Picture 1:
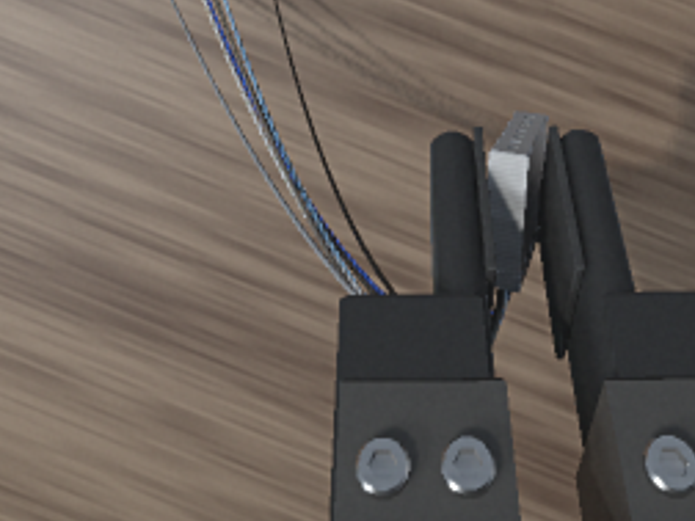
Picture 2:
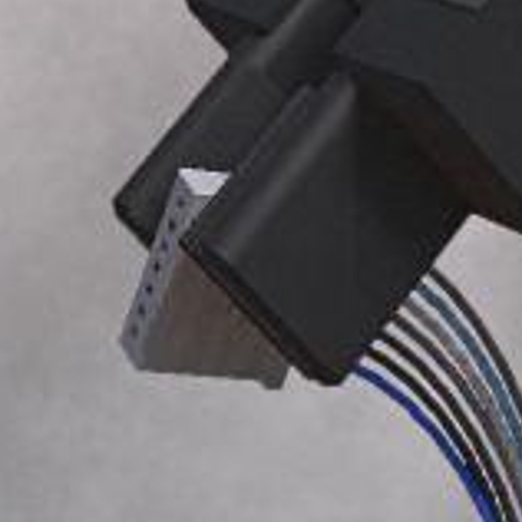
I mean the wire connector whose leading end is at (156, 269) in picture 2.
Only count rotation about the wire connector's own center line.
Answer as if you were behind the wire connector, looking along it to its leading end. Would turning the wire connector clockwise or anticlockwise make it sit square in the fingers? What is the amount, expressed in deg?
Clockwise, 17 deg
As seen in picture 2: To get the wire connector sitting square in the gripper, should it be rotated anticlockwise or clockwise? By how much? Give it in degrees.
Anticlockwise, 17 deg
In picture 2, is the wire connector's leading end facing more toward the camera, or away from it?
Toward
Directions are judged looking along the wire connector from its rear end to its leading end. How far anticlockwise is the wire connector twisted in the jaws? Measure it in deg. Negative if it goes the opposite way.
17
